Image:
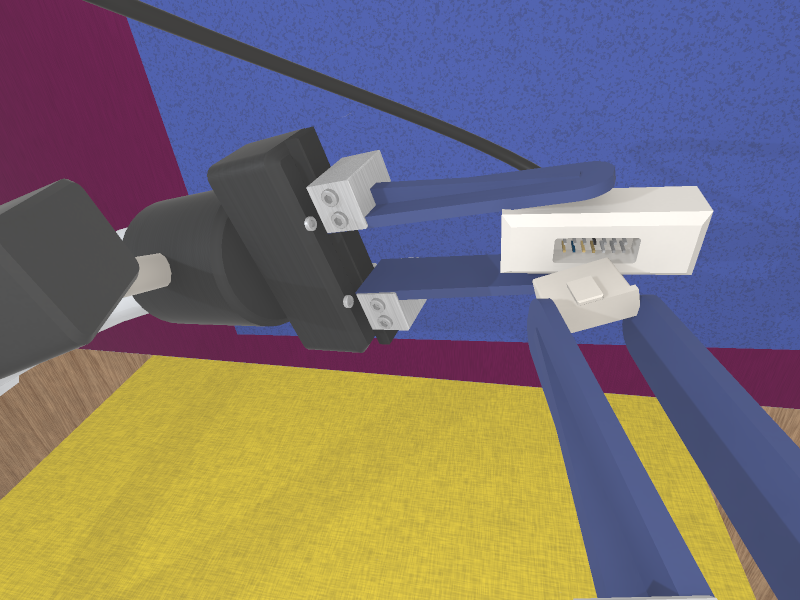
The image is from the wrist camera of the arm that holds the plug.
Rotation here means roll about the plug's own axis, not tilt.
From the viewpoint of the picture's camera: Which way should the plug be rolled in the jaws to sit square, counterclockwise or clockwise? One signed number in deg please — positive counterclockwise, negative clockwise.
-18

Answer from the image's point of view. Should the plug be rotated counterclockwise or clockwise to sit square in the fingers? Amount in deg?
18° clockwise

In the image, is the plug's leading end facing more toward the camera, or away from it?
away

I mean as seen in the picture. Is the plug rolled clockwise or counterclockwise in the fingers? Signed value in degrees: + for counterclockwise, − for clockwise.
18
